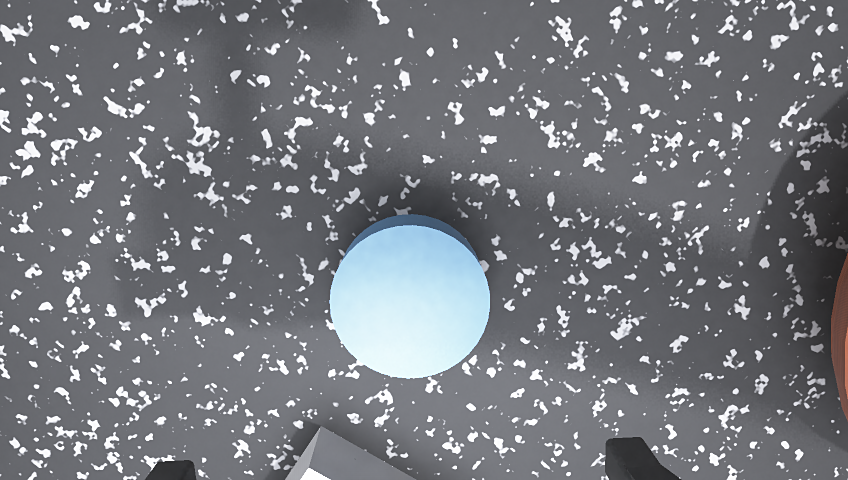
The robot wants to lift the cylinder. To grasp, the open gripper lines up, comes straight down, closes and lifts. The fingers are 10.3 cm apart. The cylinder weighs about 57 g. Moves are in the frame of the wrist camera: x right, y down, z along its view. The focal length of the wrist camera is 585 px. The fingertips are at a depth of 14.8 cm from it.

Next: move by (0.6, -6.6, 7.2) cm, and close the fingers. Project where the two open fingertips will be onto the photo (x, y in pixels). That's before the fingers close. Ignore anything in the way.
(287, 224) and (562, 211)

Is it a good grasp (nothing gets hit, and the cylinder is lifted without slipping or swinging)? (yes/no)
no
